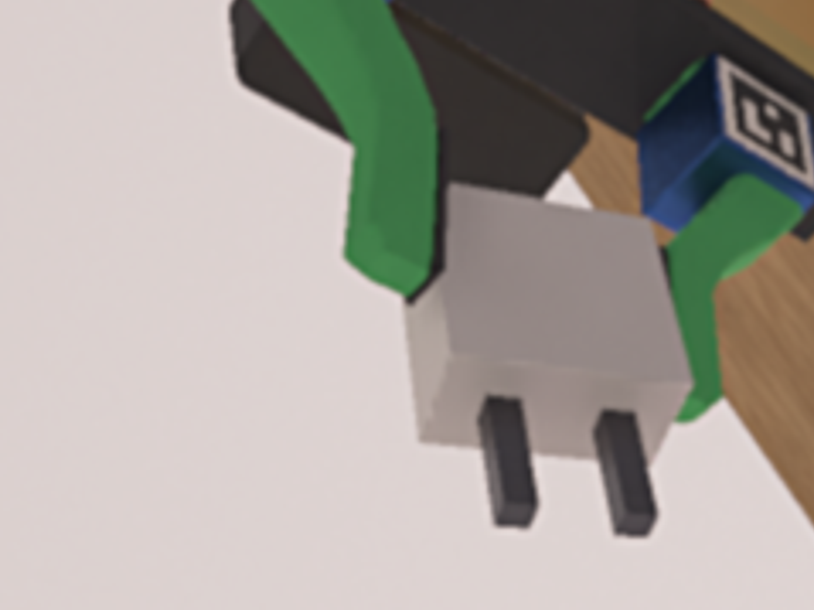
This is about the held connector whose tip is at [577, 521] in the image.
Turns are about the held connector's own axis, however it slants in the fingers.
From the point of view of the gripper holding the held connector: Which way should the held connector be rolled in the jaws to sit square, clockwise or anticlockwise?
Anticlockwise
